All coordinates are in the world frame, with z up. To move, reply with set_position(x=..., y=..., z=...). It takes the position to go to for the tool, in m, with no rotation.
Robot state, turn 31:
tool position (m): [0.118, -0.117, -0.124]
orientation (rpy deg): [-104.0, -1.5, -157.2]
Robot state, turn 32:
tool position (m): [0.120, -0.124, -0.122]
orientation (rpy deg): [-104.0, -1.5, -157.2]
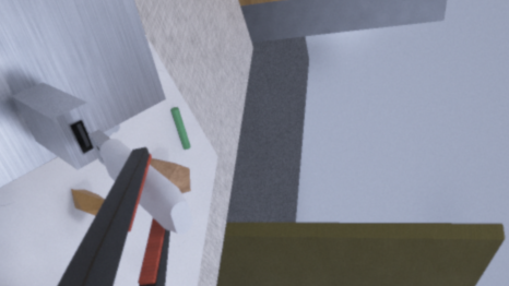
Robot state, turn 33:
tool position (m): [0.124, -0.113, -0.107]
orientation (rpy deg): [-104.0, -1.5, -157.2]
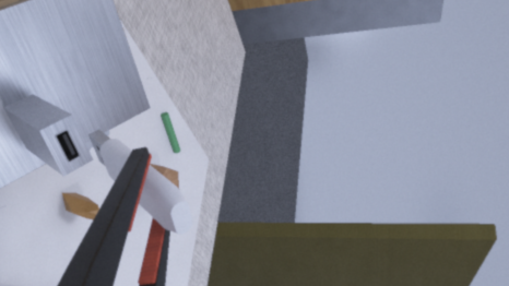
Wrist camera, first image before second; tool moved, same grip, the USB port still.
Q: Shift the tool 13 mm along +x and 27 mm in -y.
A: set_position(x=0.137, y=-0.140, z=-0.107)
